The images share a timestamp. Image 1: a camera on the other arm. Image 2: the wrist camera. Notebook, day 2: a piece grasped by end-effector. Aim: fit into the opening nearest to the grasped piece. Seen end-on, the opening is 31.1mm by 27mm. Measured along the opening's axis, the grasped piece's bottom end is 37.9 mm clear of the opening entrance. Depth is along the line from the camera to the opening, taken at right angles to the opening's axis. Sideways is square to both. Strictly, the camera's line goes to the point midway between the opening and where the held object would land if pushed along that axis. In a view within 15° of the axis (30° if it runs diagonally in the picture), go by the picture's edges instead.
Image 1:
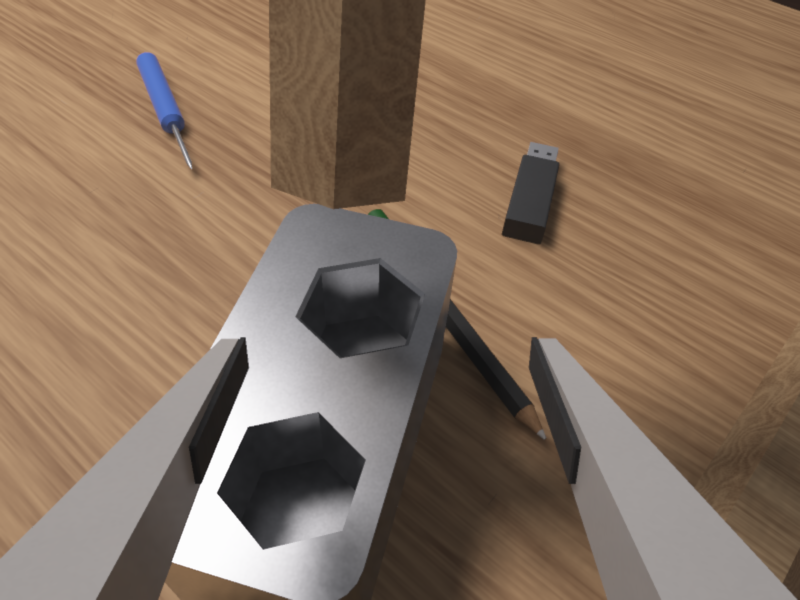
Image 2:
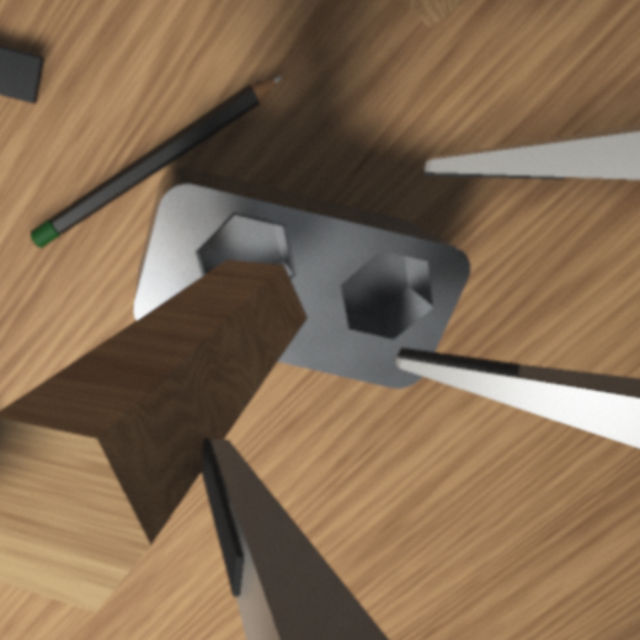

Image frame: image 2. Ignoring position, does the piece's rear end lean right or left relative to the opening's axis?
Left
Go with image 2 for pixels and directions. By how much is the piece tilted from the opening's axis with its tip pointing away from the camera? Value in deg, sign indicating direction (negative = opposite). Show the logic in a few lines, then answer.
Tip at x=250, y=310
50 mm back along its center line: x=193, y=367
If it were straight, that would be at x=280, y=384
The difference has a component of 43.1 px towards the camera
At about 4.37 px/mm, that's 43.1 / 4.37 = 9.9 mm
Its rear end leans asin(9.9 / 50) = 11° that way, so its tip points away from the camera
Answer: +11
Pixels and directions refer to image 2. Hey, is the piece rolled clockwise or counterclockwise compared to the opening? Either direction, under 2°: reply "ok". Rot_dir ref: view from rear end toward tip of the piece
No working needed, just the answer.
Counterclockwise
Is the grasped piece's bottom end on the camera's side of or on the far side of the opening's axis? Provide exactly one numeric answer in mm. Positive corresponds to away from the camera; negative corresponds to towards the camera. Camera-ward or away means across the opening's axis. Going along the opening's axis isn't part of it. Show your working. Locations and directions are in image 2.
Image 2: tip at x=250, y=310, opening at x=245, y=263
Image 1: tip at x=342, y=180, opening at x=361, y=305
Let g be the gap along the axis, d the offset away from image 2's camera, and s the offset to the right in image 2
s ≈ -4.3 mm
In image 2 it looks 12.1 mm out along the axis: 0.27 g + 0.96 d + 0.03 s = 12.1
In image 1 it looks 25.8 mm out along the axis: 0.61 g - 0.29 d - 0.73 s = 25.8
Solving: g = 38.1 mm, d = 2.0 mm
Answer: +2.0
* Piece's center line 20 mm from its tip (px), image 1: x=347, y=81
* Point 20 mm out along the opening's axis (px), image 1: x=360, y=250
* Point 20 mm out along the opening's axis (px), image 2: x=253, y=279
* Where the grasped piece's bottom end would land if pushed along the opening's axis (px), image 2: x=236, y=275
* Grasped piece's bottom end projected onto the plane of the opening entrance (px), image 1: x=347, y=295
